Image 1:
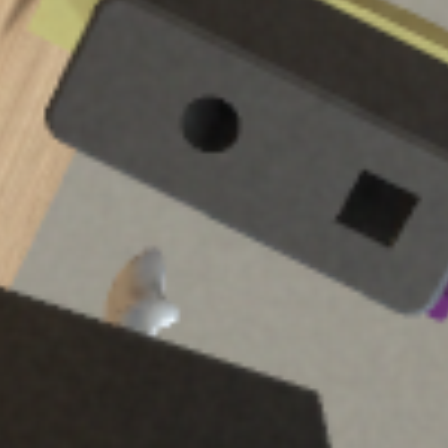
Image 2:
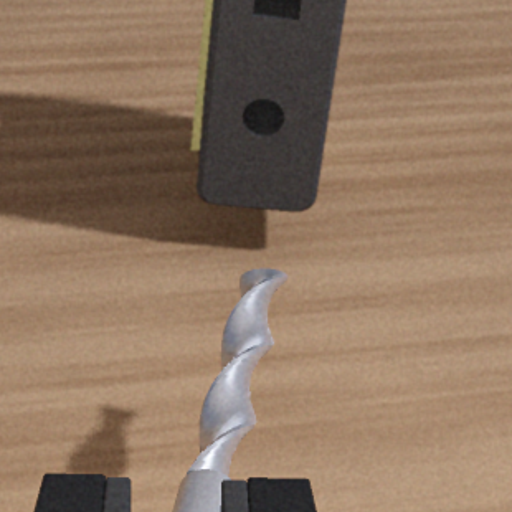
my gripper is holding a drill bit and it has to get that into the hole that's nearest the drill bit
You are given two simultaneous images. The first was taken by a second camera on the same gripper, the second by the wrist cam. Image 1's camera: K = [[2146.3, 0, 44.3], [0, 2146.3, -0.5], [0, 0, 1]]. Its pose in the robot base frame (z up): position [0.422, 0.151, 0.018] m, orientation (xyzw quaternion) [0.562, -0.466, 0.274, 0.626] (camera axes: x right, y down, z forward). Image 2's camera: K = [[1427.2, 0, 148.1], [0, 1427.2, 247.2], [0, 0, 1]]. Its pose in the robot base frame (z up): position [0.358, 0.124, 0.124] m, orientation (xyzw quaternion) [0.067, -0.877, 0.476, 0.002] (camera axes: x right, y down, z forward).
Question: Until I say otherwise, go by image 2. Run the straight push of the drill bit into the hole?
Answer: No. Swing the drill bit's back end 7.4° right and 3.3° to the far side, pivoting on its leading end. Then slide it straight in.
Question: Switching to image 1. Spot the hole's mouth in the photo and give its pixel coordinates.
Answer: (210, 124)
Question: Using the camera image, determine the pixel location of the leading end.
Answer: (147, 280)
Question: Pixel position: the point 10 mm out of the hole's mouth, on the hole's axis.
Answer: (197, 155)
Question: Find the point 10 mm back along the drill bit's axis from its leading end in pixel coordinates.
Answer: (140, 315)
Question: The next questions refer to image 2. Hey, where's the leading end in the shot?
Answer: (263, 277)
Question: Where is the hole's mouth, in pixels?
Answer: (263, 117)
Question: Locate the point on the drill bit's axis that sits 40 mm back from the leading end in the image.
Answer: (212, 478)
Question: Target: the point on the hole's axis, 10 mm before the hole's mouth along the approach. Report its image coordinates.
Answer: (263, 150)
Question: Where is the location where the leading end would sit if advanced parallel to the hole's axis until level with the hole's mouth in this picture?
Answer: (263, 117)
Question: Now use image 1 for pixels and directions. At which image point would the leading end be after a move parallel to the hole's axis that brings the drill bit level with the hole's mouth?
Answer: (211, 125)
